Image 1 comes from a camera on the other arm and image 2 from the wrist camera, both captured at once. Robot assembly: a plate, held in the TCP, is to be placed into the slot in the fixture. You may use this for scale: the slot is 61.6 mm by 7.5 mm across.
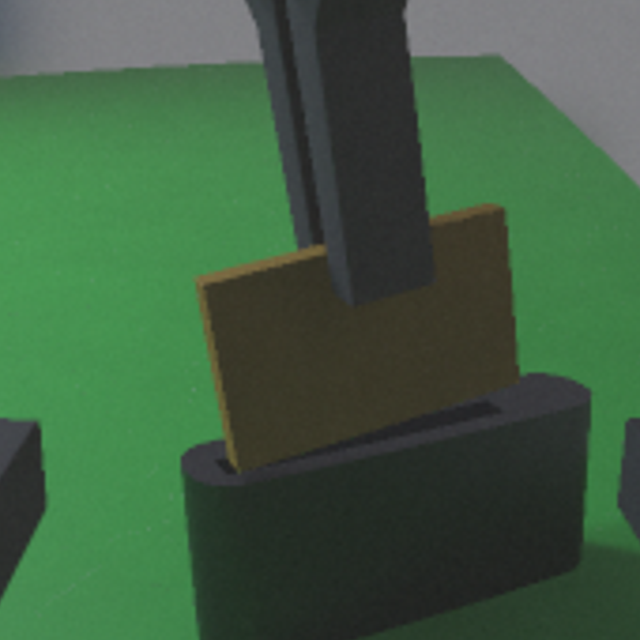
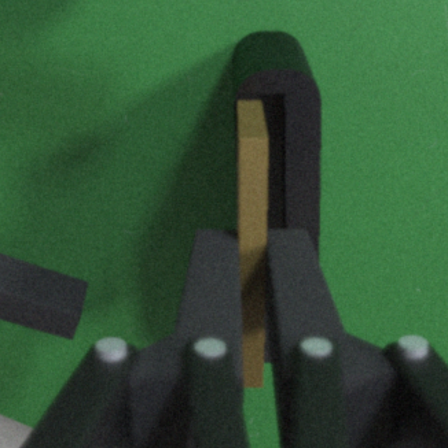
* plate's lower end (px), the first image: [380, 421]
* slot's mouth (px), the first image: [366, 435]
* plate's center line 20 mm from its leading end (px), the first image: [367, 325]
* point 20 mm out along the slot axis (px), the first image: [363, 341]
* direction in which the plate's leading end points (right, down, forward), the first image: [0.14, 0.93, 0.33]
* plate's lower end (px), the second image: [248, 213]
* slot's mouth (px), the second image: [272, 203]
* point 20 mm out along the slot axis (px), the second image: [277, 239]
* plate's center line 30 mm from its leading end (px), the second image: [251, 260]
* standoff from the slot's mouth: 5.5 mm
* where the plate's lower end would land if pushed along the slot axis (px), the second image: [247, 203]
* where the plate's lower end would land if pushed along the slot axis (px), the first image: [380, 447]
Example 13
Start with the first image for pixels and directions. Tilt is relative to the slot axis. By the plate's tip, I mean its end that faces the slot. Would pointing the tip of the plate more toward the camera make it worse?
No
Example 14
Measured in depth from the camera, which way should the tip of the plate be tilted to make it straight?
Toward the camera
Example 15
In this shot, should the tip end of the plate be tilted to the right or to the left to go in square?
It should be tilted to the left.
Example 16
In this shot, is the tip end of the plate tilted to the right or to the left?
It's tilted to the right.
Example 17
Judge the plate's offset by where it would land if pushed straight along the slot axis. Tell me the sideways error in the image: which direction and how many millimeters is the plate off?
Right, 2.8 mm
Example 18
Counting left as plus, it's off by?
-2.8 mm
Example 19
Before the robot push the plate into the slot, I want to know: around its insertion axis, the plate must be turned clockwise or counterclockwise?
Counterclockwise
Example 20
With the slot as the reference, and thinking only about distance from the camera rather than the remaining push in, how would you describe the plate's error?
Closer to the camera than the target
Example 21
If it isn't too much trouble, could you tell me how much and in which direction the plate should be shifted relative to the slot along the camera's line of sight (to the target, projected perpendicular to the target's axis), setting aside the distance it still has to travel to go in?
5.9 mm away from the camera
